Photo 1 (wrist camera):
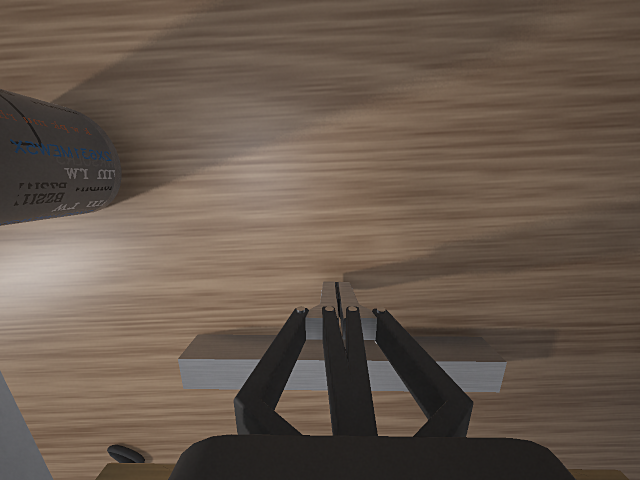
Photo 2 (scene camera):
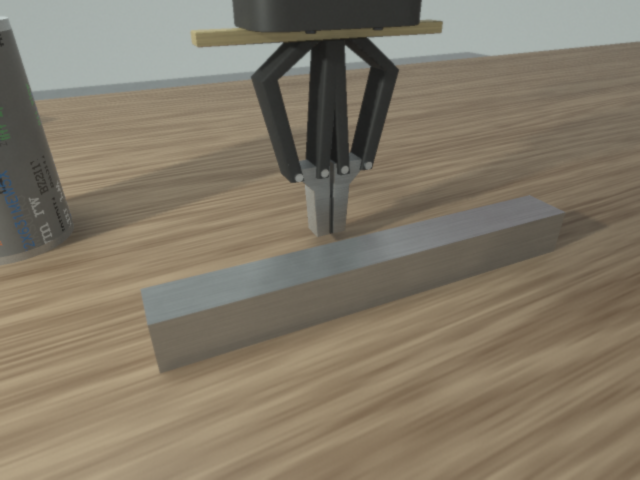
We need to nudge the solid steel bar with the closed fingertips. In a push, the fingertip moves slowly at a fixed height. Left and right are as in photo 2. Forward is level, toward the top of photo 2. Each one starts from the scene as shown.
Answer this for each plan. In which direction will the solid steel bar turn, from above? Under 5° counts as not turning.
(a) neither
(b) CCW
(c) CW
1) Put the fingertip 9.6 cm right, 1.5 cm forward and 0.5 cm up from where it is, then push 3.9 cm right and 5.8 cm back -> c
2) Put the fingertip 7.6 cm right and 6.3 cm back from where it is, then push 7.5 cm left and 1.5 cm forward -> a
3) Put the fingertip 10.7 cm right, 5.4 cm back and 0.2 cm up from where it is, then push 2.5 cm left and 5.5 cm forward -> b
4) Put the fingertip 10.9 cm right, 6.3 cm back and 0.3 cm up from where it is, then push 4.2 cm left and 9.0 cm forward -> b
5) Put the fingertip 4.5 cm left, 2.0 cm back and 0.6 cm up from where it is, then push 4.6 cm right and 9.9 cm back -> b
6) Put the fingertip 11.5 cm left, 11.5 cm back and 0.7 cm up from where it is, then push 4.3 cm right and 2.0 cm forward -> a
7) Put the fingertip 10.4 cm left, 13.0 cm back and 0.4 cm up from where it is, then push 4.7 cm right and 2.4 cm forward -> a
